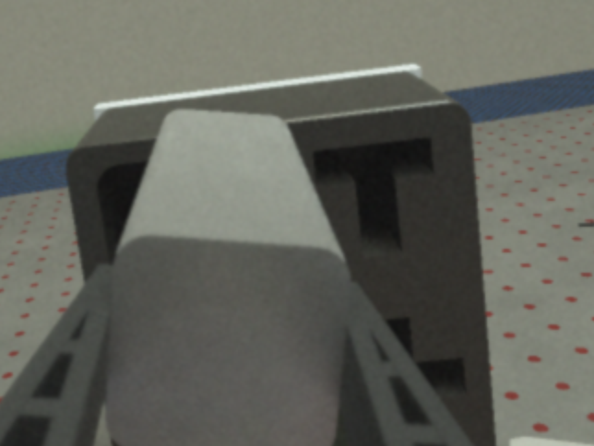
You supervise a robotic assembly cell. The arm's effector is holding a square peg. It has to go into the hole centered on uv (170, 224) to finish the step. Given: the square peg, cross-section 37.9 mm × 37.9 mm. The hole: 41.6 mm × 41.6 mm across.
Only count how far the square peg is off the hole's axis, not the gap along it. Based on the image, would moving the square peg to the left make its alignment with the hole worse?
No

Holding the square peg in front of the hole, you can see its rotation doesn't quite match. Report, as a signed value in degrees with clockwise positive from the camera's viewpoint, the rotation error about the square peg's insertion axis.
+11.5 degrees

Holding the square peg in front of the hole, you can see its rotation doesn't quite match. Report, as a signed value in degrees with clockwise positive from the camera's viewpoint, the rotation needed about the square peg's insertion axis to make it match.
-11.5 degrees

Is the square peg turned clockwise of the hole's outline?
Yes.

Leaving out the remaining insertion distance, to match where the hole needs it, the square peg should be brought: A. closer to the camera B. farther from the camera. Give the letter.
B

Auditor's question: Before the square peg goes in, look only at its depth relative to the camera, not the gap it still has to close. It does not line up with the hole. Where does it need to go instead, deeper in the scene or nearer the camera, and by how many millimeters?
Deeper in the scene, 18.5 mm
